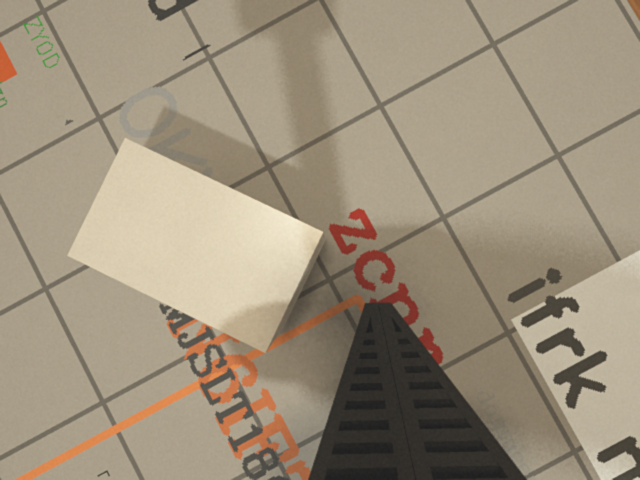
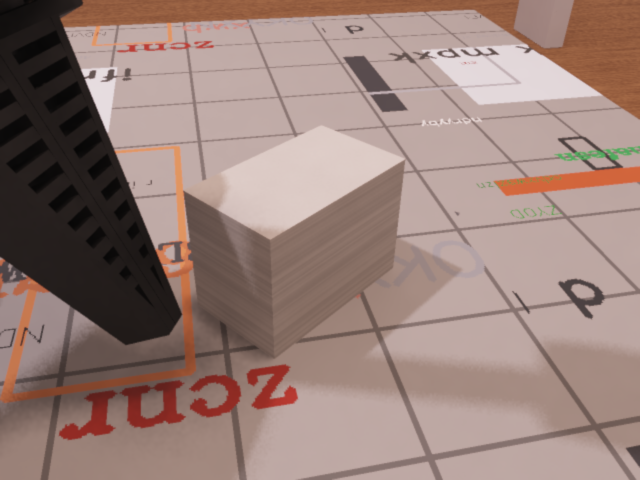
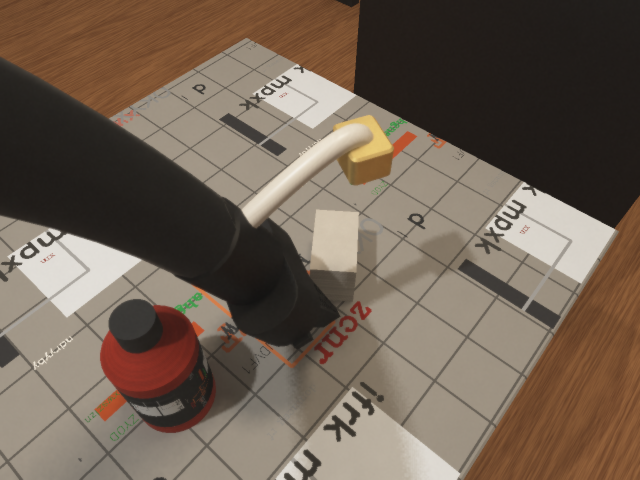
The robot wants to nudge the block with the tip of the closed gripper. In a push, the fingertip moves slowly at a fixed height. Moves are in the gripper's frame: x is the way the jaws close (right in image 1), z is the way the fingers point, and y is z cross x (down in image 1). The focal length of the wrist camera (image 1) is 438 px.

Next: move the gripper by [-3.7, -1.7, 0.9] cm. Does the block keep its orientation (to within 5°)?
Yes.

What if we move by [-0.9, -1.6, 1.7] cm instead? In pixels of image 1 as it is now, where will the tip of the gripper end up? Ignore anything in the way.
[349, 259]
